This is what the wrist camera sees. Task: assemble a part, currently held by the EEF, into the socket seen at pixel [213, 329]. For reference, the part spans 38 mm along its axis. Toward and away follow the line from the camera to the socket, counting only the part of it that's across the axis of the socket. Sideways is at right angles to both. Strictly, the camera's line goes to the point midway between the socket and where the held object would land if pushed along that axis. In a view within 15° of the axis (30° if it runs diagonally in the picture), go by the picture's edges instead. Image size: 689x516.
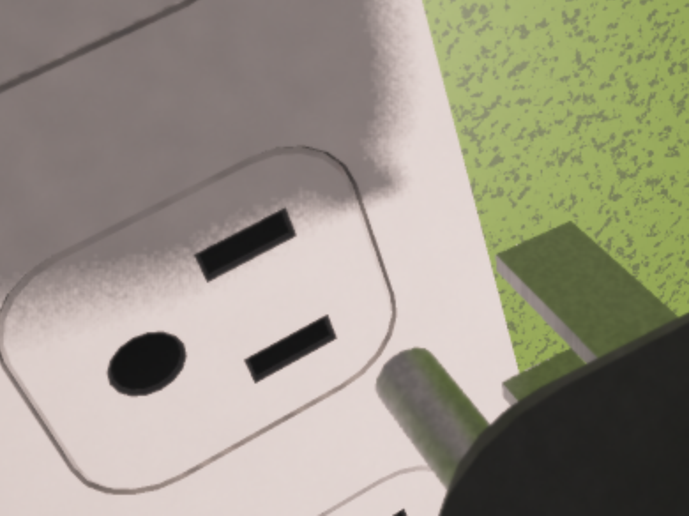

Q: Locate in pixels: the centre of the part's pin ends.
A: [473, 336]

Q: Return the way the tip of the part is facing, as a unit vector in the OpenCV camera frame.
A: [-0.47, -0.45, 0.76]

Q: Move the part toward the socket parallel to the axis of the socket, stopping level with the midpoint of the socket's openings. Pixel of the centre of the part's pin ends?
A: [373, 211]

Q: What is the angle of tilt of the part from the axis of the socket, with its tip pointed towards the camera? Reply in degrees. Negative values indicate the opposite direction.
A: 1

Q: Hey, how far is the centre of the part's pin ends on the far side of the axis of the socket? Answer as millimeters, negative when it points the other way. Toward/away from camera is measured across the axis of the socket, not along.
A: -1.0

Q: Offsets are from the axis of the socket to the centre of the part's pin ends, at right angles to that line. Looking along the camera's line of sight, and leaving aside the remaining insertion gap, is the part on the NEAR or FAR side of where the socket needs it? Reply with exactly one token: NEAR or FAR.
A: NEAR

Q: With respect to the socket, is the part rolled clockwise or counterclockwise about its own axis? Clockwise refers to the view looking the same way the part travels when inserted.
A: Clockwise

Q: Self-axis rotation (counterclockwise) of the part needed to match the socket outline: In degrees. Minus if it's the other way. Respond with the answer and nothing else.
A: 9

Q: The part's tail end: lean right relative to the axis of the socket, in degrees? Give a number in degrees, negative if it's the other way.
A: 2

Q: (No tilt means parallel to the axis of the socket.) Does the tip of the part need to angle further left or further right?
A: Further right
